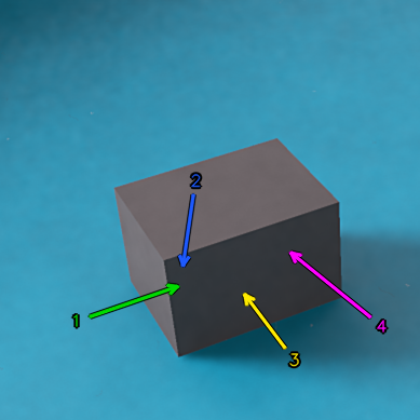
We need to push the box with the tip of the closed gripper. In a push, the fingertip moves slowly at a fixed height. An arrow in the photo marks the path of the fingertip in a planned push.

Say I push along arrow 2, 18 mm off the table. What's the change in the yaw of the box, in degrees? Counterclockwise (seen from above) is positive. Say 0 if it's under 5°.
37
